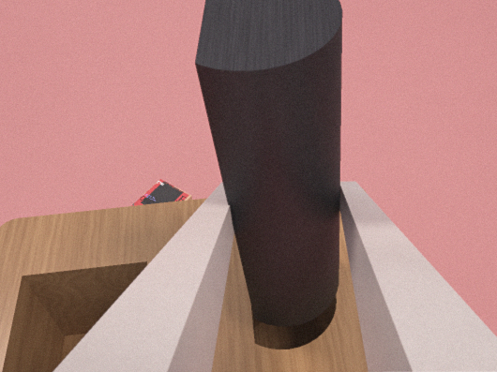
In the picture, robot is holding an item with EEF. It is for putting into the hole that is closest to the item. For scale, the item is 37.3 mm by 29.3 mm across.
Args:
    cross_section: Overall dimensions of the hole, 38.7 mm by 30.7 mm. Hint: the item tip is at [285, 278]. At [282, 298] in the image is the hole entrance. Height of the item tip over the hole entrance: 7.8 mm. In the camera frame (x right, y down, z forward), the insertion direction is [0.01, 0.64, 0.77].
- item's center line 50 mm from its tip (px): [274, 184]
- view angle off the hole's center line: 30 degrees
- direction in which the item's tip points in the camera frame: [0.06, 0.64, 0.77]
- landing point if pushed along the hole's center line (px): [286, 289]
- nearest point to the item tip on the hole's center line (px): [281, 287]
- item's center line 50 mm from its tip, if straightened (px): [283, 183]

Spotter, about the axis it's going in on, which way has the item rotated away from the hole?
Clockwise

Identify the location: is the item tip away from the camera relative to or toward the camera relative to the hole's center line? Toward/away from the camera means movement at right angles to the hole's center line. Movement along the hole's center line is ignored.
away

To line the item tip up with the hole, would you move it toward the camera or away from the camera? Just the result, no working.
toward

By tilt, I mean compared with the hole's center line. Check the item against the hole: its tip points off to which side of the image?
Right

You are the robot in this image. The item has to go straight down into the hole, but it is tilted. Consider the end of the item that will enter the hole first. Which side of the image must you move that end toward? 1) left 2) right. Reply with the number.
1
